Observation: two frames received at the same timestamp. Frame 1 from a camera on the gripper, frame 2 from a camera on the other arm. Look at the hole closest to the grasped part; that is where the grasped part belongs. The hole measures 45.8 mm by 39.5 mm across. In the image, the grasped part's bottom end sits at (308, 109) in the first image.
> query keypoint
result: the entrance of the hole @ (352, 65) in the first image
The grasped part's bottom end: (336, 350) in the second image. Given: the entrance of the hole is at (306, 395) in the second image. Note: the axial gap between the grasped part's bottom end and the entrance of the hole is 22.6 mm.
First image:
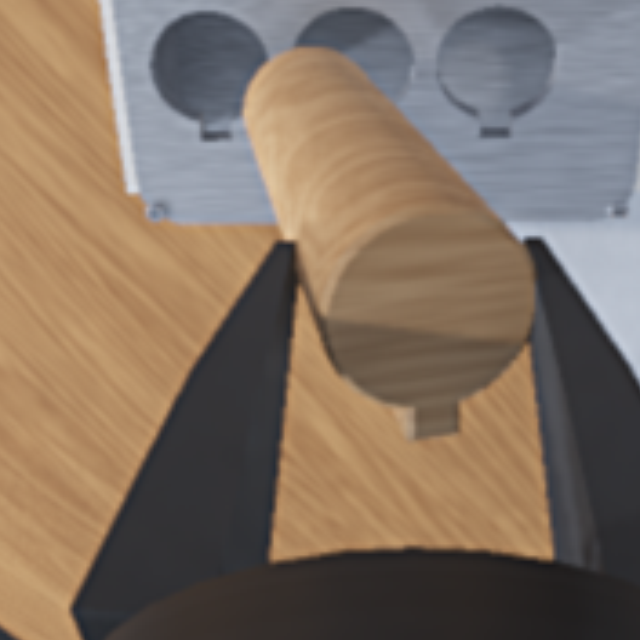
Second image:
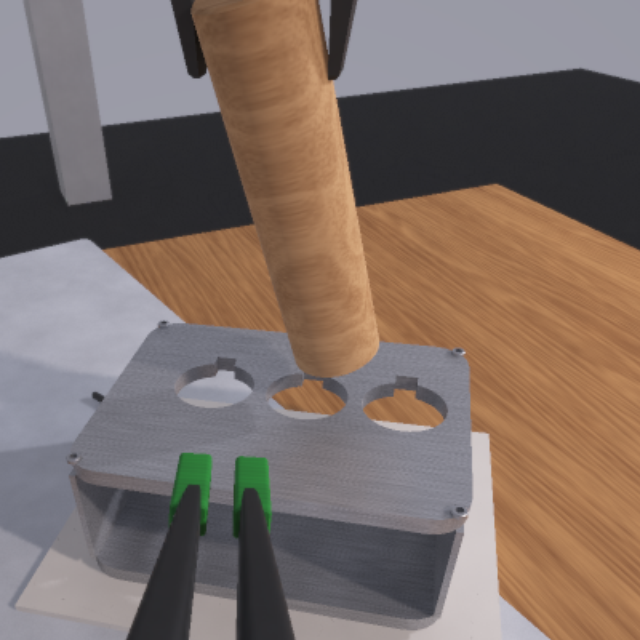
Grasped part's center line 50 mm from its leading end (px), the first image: (337, 156)
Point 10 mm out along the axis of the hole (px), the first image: (351, 77)
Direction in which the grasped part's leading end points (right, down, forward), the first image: [-0.21, -0.38, 0.90]
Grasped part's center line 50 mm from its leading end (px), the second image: (313, 254)
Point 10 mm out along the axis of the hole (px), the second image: (307, 377)
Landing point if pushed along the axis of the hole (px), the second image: (333, 392)
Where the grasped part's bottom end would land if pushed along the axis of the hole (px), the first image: (314, 80)

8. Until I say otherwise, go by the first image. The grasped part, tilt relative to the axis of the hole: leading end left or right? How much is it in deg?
Left, 11°

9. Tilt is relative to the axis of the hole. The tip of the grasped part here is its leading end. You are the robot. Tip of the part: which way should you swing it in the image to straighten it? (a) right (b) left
a

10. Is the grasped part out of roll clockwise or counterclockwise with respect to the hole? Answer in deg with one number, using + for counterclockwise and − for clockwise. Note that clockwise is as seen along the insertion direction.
0

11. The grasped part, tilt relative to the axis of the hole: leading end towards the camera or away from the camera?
Away

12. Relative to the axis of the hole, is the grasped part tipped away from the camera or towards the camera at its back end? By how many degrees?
Towards, 12°

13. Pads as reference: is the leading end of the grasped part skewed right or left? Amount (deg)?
Left, 14°

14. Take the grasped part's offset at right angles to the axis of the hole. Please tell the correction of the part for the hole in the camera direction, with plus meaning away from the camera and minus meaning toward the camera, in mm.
-7.3 mm
